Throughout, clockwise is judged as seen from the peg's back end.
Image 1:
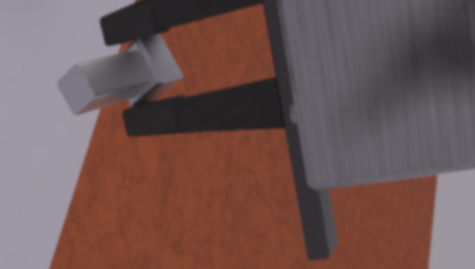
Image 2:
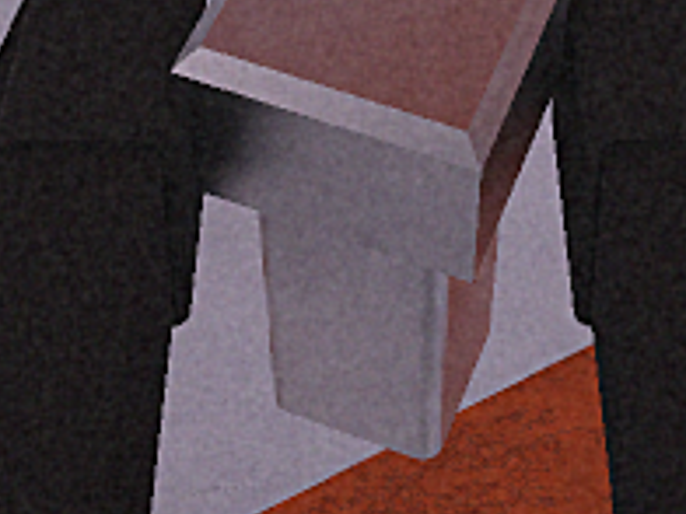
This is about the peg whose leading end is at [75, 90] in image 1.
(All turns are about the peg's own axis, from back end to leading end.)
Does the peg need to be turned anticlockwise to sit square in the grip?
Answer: Yes
